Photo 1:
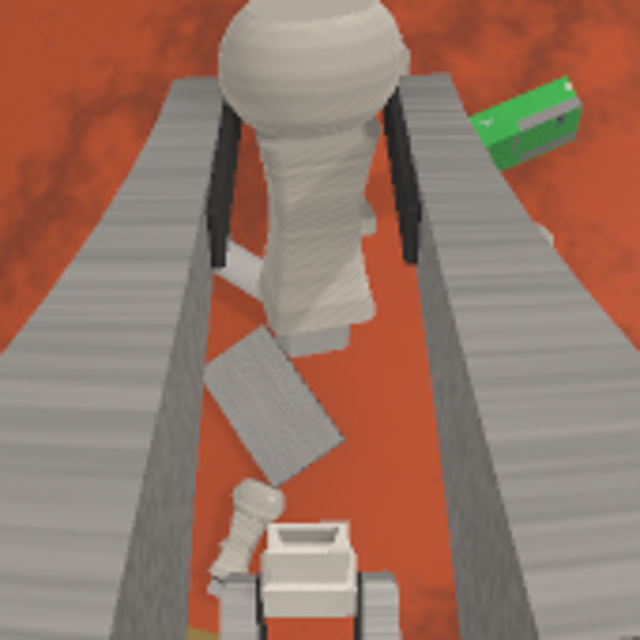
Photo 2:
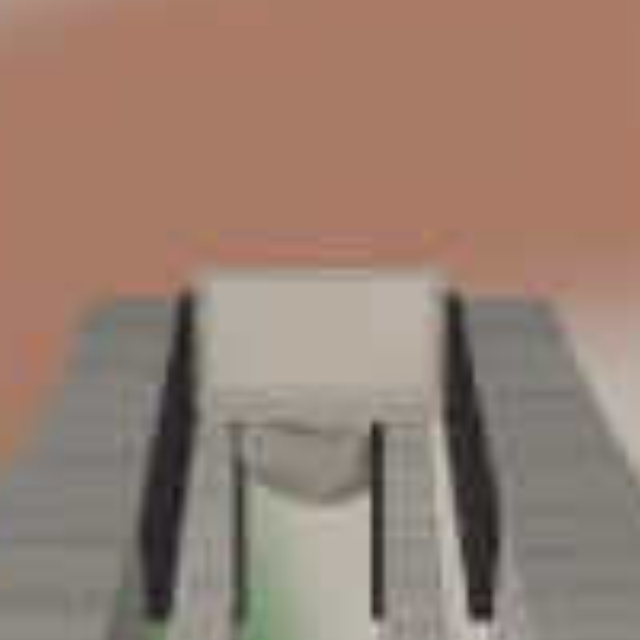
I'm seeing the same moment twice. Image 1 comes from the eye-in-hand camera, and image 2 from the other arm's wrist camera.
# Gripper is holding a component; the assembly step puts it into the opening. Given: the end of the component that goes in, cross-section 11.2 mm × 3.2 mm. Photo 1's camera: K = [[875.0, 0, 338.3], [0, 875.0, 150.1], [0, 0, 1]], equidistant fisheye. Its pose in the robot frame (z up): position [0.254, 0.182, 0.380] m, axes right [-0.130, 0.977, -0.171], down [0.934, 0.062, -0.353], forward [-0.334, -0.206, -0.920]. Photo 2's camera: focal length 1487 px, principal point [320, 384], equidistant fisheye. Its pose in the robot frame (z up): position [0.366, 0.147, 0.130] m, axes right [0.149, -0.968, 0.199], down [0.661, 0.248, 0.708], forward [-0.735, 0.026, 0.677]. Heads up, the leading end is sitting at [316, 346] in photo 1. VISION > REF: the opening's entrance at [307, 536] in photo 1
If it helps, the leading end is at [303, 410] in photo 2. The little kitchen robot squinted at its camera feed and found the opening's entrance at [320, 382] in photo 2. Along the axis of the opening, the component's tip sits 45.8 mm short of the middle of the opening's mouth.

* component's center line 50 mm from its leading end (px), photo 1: [311, 37]
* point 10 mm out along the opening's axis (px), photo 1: [307, 505]
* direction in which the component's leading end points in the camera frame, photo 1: [0.00, 0.85, 0.52]
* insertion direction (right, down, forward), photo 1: [-0.01, 0.86, 0.52]
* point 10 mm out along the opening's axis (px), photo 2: [320, 398]
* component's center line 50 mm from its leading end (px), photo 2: [309, 456]
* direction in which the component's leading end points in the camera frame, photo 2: [-0.01, -0.16, -0.99]
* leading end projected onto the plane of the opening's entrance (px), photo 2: [297, 342]
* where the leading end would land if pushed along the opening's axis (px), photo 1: [318, 520]
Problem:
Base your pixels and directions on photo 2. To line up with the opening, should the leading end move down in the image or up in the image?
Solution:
down
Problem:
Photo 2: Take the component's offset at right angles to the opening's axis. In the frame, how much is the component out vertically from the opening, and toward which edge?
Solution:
4 mm, toward the top edge
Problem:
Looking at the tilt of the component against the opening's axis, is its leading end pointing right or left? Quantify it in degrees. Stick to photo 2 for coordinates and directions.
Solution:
0 deg
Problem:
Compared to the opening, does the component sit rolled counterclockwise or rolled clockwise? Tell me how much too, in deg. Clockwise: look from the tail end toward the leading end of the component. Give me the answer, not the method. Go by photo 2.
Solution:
counterclockwise, 12 deg
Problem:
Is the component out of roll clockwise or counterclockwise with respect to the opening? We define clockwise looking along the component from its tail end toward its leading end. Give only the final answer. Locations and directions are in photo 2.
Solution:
counterclockwise
